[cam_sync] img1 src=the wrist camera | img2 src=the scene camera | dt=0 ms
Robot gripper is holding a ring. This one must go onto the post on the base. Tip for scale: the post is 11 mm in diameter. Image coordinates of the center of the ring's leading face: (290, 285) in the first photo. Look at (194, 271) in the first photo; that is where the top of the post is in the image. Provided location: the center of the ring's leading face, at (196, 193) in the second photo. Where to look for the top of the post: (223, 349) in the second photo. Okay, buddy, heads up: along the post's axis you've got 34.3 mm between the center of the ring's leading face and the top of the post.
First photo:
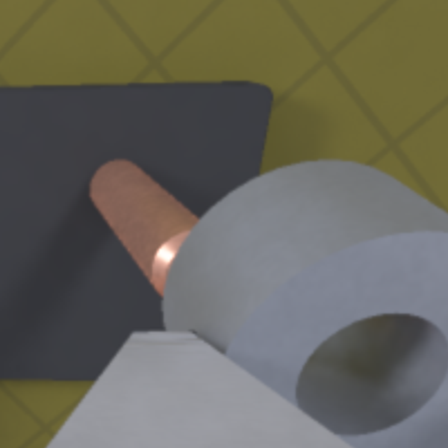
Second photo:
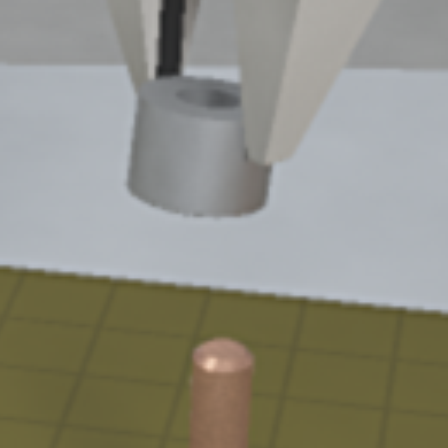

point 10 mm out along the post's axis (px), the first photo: (214, 293)
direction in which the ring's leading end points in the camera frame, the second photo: [-0.09, 0.92, 0.38]
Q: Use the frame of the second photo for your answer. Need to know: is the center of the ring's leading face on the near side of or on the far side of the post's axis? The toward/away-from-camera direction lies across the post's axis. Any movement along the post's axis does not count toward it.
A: near side
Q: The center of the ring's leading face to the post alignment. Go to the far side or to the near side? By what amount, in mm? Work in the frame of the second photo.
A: far side, 6.0 mm
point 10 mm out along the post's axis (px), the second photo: (226, 301)
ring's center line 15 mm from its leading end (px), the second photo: (207, 111)
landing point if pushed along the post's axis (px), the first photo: (197, 209)
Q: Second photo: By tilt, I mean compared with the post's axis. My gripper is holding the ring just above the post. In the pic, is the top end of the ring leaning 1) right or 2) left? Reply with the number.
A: 1
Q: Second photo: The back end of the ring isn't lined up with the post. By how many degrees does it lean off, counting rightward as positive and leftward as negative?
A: +5°
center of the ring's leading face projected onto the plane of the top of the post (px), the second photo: (188, 363)
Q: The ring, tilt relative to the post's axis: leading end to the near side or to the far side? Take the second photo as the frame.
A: near side
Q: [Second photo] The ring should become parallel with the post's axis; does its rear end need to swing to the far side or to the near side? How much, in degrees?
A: near side, 6 deg
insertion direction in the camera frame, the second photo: [0.01, 0.88, 0.47]
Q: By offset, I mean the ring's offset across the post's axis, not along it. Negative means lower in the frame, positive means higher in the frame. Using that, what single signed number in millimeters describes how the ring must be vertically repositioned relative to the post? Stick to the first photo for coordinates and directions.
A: -8.7 mm
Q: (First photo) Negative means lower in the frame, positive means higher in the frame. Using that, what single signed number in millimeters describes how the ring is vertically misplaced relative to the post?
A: +8.7 mm
